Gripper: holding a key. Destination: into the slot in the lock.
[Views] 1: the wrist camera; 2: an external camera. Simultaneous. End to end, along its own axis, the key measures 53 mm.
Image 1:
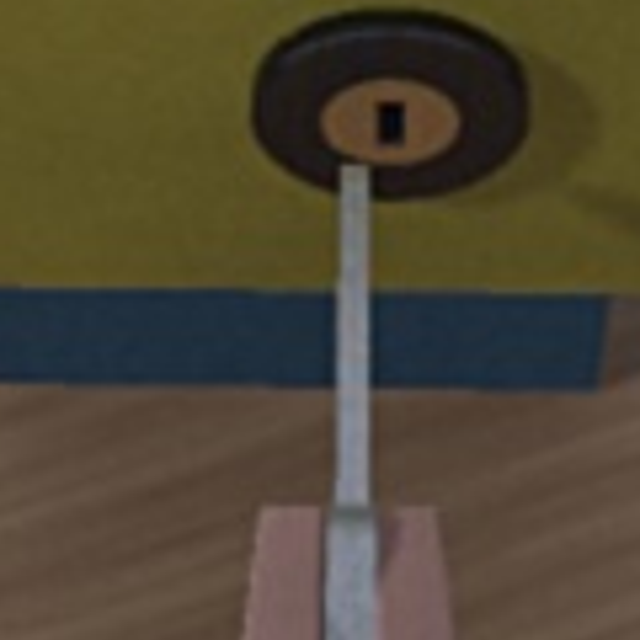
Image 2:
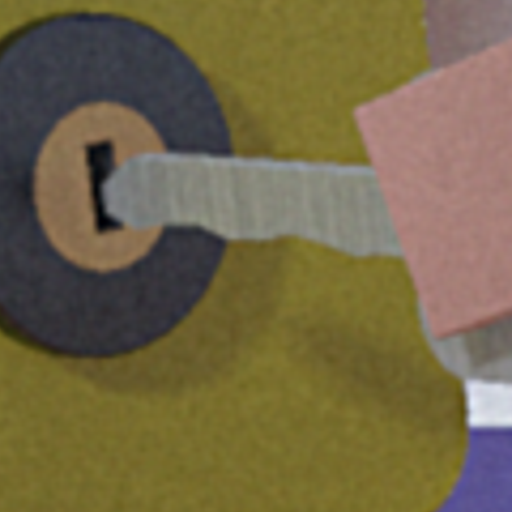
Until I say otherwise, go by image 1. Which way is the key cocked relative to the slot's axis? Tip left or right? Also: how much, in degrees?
0°
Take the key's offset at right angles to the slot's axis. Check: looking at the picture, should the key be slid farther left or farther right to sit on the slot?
Farther right
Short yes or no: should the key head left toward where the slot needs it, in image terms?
No
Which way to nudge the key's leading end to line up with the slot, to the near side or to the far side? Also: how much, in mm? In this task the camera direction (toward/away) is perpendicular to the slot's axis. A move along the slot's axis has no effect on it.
0 mm
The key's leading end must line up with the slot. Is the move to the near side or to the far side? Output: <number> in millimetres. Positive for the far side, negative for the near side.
0
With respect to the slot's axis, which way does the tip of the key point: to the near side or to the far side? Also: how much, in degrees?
0°
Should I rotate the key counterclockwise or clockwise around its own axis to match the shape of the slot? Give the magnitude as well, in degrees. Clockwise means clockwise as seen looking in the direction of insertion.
0°
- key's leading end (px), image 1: [354, 172]
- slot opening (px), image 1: [390, 122]
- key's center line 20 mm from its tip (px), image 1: [353, 395]
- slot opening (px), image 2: [104, 186]
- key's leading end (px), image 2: [117, 196]
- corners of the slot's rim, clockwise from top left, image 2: [83, 144], [112, 138], [124, 229], [95, 235]
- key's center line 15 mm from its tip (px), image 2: [260, 207]
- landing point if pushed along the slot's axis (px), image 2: [68, 192]
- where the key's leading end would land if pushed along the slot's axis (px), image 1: [354, 121]
